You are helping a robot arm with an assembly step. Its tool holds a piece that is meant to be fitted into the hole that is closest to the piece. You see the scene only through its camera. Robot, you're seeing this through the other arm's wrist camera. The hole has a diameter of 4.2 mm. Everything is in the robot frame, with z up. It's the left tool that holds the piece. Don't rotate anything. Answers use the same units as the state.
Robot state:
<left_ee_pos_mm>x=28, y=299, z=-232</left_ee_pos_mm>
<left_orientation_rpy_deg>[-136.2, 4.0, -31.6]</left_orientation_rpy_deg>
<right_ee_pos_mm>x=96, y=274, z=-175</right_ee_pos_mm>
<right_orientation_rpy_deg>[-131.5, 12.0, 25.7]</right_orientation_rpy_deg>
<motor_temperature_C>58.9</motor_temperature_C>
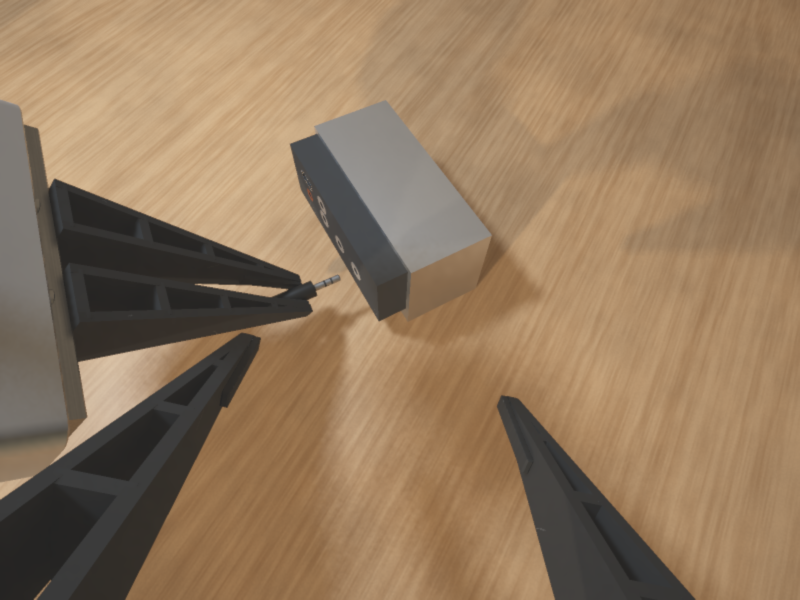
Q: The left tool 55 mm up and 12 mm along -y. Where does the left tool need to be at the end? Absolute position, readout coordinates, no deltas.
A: x=28, y=287, z=-177
